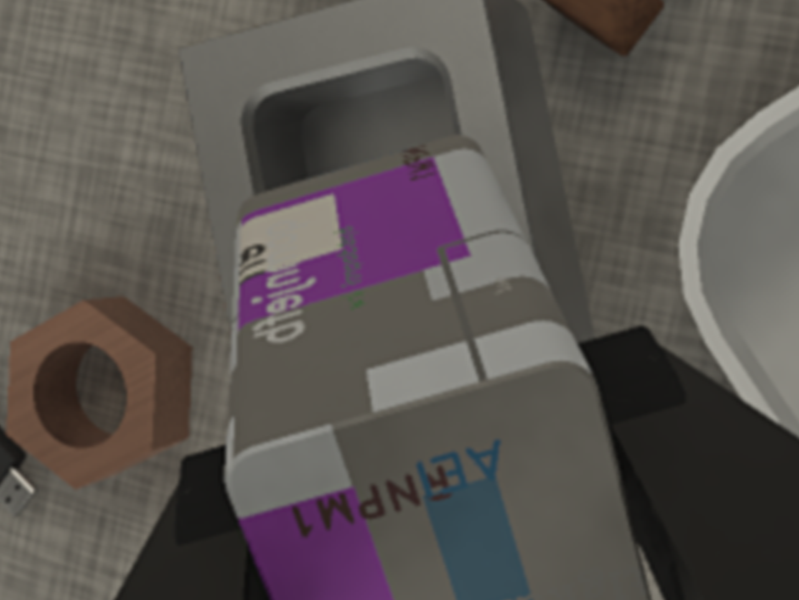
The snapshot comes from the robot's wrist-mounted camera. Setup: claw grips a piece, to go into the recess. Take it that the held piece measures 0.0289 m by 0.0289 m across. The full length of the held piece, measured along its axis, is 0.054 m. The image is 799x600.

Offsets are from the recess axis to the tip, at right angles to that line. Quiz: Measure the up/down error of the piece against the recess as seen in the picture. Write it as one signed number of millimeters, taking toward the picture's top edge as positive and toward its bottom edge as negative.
-14.1 mm

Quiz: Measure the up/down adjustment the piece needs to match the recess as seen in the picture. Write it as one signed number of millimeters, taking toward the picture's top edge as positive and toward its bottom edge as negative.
+14.1 mm

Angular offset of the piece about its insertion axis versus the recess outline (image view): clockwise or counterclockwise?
counterclockwise

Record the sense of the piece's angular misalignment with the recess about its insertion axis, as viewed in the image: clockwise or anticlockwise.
anticlockwise

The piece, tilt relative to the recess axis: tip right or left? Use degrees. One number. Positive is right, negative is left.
-20.1

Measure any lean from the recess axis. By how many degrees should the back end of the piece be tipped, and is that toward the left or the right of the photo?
20.1°, toward the left.

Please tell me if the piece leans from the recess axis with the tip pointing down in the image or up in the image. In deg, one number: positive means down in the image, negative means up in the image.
-22.1

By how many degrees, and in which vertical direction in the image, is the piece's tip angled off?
22.1° up
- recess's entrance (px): (356, 175)
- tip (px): (386, 276)
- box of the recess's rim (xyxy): [244, 49, 476, 295]
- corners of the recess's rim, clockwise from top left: (244, 98), (435, 49), (476, 256), (281, 295)
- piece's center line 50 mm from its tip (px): (442, 528)
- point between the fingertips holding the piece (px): (419, 422)
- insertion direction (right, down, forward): [0.34, 0.00, 0.94]
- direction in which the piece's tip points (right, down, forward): [-0.03, -0.38, 0.93]
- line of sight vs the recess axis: 17.8 degrees
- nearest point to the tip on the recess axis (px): (230, 158)
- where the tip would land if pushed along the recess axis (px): (480, 265)
